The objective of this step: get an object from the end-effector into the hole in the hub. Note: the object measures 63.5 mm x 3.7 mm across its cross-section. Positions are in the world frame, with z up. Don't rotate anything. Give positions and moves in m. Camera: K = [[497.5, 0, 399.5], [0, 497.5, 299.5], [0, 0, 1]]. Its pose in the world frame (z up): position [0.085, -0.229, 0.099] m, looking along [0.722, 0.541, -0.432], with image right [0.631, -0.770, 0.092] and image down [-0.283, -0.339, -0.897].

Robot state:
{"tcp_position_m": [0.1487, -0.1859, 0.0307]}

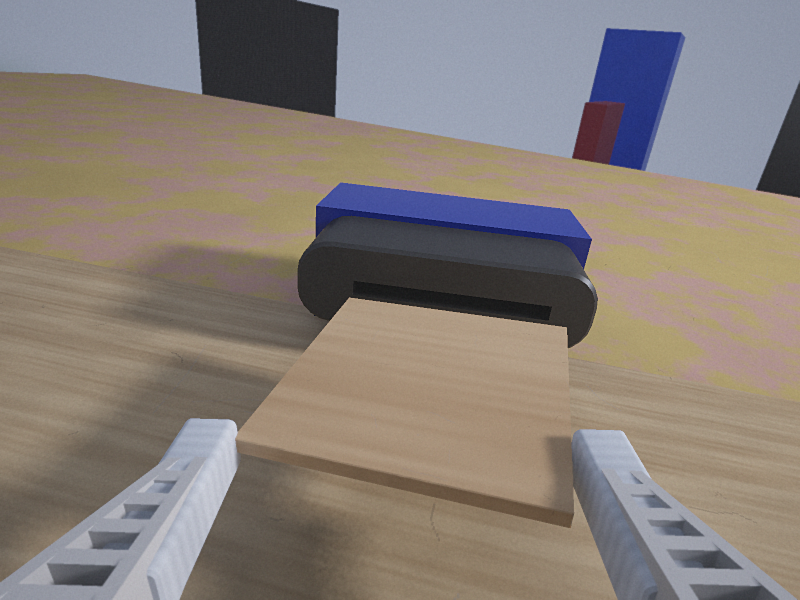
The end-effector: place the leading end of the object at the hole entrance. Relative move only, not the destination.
[0.0155, 0.0105, -0.0036]
